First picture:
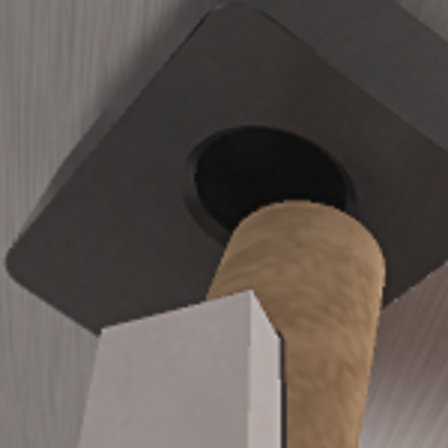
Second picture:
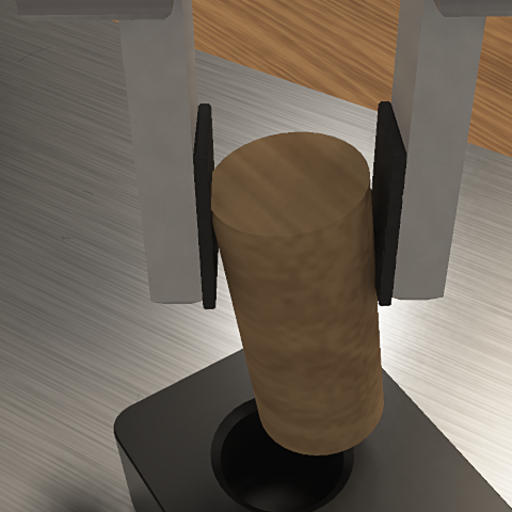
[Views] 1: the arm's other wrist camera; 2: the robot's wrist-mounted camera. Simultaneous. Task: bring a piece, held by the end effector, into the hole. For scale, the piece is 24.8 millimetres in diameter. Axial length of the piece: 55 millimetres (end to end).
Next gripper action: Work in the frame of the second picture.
Tilt the piece's tail end 7.9° to the right and 2.4° nearer to the camera, pivoting on its tip. Shift the piece 7.2 mm to the left and 6.0 mm nearer to the camera. Then slide it straight in.
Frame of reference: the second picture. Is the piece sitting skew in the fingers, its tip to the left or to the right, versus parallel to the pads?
Right
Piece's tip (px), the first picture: (304, 267)
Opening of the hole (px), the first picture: (267, 198)
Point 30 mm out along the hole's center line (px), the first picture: (223, 337)
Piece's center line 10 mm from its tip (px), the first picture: (293, 307)
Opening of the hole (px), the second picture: (282, 452)
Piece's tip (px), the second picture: (320, 402)
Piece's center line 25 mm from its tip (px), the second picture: (307, 316)
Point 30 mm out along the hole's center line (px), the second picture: (284, 361)
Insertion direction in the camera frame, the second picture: [0.00, 0.62, 0.78]
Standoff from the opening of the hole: 9.5 mm
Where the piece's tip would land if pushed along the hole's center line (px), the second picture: (318, 429)
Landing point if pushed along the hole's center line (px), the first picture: (314, 227)
